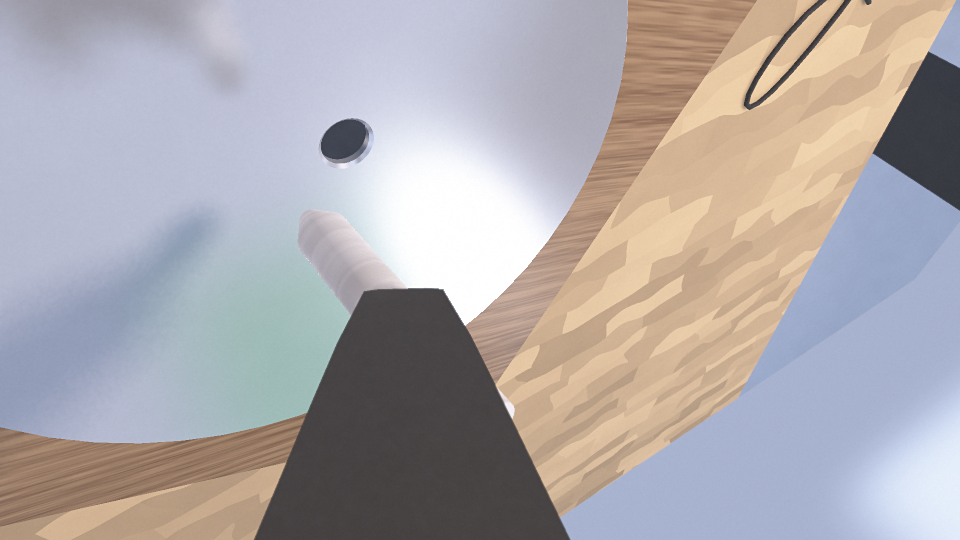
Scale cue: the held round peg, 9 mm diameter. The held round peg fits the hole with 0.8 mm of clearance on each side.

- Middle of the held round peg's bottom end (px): (308, 217)
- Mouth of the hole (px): (346, 144)
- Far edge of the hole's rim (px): (356, 161)
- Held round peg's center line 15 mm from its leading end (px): (351, 268)
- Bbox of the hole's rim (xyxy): [322, 121, 370, 165]
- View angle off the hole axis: 40.8 degrees
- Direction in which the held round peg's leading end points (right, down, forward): [-0.60, -0.57, 0.56]
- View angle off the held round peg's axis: 42.0 degrees
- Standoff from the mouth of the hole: 22 mm
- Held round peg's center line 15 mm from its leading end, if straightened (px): (344, 276)
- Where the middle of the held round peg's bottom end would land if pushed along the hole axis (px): (265, 146)
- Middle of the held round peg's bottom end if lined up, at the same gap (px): (394, 209)

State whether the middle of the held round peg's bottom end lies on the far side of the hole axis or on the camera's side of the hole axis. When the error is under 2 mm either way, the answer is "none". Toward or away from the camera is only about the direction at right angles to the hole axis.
Camera's side

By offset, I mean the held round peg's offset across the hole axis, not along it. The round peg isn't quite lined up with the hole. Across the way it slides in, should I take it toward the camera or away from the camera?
away

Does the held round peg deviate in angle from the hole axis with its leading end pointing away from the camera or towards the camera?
Away

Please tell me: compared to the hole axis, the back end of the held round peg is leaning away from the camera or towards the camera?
Towards
